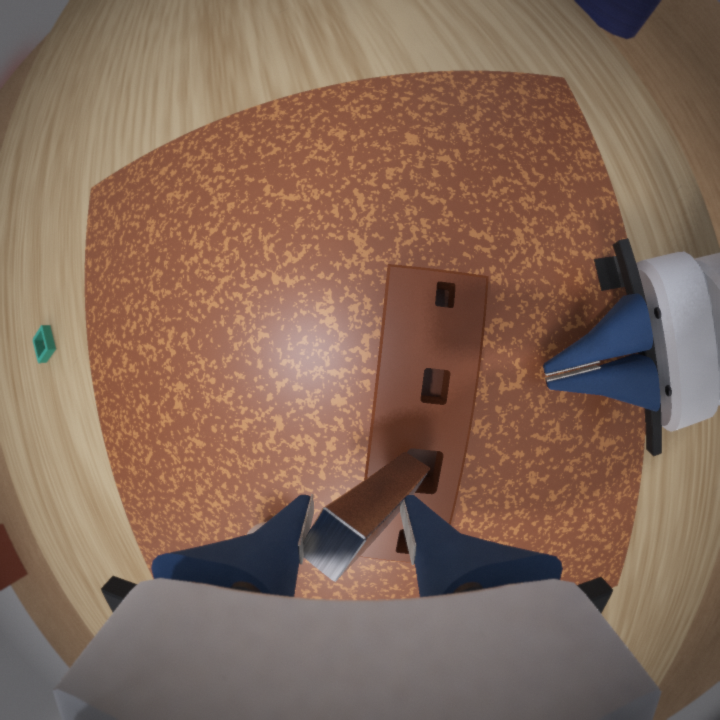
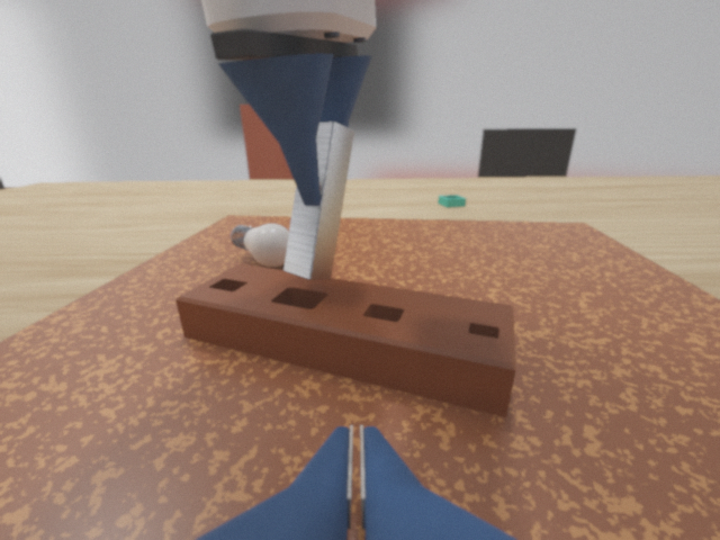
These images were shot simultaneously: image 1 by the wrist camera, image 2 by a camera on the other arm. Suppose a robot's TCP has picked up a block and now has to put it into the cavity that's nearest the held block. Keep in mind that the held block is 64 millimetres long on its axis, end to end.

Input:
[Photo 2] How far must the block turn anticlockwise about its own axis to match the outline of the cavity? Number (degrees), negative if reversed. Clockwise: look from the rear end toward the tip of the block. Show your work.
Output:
Across its tip, its midline runs from [295, 275] to [318, 275]
Matched to the cavity, that would run from [300, 276] to [313, 274]
So it's rolled about 22° clockwise
Answer: 22
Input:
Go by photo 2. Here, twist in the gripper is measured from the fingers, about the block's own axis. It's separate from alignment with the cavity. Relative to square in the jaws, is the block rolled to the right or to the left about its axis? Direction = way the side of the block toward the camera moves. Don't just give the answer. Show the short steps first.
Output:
Across its tip, its midline runs from [295, 275] to [318, 275]
Square in the fingers, that would run from [301, 276] to [312, 274]
So it's rolled about 29° to the left
Answer: Left
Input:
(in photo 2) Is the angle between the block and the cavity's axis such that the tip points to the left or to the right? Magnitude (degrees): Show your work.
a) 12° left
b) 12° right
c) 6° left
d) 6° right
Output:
Tip at [307, 275]
50 mm back along its center line: [324, 160]
If it were straight, that would be at [298, 157]
The difference has a component of 26.9 px to the right
At about 2.48 px/mm, that's 26.9 / 2.48 = 10.8 mm
Its rear end leans asin(10.8 / 50) = 12° that way, so its tip points to the left
Answer: a
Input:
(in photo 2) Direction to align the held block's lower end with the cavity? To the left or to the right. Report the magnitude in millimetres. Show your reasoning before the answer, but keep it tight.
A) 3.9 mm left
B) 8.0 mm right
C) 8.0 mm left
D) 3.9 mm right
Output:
Tip at [307, 275], cavity at [299, 297]
Gap along the axis ≈ 7.6 mm
Pushed straight in, it lands at [308, 290]
Its miss has a component of 9.0 px to the right
Scale that way ≈ 2.3 px/mm
Offset = 9.0 / 2.3 = 3.9 mm
Answer: A
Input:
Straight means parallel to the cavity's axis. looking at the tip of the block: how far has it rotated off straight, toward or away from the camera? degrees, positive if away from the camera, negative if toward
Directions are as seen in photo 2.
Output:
-14°
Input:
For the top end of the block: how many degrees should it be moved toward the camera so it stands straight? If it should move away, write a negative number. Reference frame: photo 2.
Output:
+14°
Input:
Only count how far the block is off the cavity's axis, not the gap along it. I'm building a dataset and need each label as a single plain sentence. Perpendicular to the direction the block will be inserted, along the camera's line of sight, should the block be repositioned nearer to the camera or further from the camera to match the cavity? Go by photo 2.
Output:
It should be repositioned nearer to the camera.
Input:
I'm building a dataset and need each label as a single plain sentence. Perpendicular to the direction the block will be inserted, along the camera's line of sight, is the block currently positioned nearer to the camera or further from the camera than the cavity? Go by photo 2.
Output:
It is positioned further from the camera.
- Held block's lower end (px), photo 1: [406, 476]
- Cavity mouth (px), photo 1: [422, 472]
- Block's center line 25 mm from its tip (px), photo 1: [385, 497]
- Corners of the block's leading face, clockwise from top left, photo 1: [404, 450], [430, 467], [408, 501], [383, 484]
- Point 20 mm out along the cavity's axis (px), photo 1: [425, 492]
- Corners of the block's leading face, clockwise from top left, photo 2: [282, 270], [305, 271], [331, 279], [309, 279]
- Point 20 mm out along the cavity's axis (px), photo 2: [296, 254]
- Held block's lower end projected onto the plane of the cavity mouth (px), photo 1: [406, 469]
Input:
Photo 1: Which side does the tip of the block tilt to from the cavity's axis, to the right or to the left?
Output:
Right
